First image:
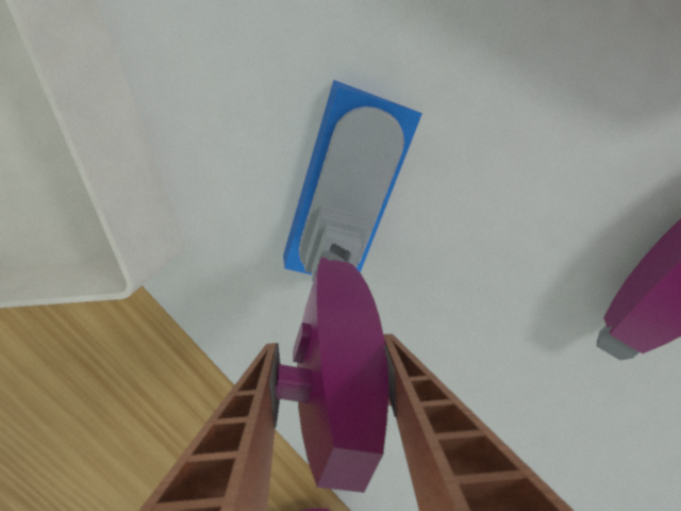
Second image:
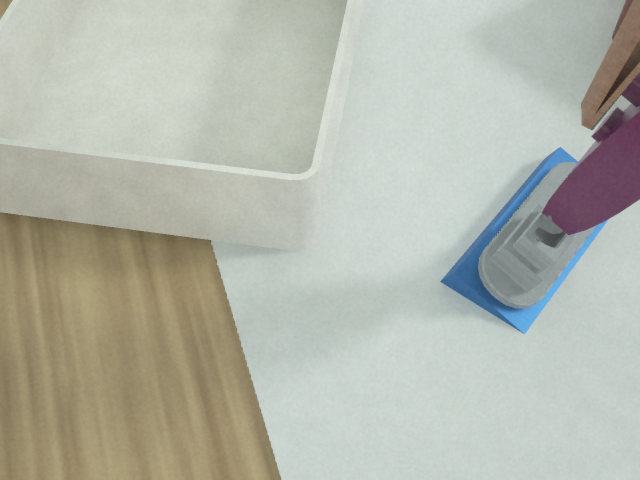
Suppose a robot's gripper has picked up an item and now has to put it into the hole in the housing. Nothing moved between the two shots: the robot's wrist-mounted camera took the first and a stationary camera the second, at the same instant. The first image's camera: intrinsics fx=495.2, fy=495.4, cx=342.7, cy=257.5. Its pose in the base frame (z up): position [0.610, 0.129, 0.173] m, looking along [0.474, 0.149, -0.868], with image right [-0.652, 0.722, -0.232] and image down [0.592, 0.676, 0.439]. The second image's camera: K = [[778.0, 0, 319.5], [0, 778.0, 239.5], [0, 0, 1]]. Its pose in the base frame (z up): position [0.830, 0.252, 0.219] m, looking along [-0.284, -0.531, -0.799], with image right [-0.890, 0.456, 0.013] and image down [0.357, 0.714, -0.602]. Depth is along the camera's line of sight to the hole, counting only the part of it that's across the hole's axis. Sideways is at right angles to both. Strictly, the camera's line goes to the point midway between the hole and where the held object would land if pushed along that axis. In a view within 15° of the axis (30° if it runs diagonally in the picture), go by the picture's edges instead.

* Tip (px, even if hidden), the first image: (330, 264)
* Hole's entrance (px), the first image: (335, 263)
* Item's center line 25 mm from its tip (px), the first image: (334, 308)
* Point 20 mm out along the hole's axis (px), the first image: (338, 298)
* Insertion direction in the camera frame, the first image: [-0.05, -0.53, 0.85]
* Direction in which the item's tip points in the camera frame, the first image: [-0.07, -0.51, 0.85]
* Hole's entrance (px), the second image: (553, 229)
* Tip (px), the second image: (552, 221)
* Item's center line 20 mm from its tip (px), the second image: (588, 190)
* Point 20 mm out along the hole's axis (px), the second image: (588, 199)
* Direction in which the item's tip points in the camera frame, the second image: [-0.27, 0.43, 0.86]
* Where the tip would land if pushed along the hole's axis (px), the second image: (548, 224)
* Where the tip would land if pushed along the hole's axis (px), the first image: (330, 261)
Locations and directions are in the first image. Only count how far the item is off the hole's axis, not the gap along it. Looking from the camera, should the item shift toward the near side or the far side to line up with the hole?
Far side
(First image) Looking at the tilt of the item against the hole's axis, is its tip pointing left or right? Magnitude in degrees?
1° left
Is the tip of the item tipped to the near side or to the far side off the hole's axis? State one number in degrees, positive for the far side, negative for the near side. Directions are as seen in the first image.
1
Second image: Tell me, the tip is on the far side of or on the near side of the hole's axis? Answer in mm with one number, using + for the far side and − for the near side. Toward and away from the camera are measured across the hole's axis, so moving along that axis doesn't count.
-0.1
